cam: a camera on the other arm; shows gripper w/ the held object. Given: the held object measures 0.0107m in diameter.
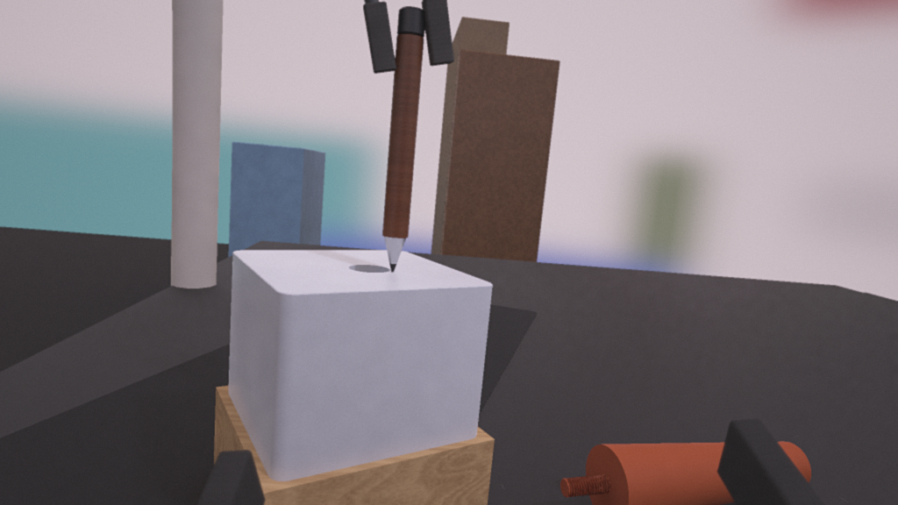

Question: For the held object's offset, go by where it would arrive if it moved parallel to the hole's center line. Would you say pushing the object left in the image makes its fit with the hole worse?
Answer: No

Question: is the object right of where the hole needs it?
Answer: yes

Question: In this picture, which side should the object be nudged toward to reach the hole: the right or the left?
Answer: It should be nudged toward the left.
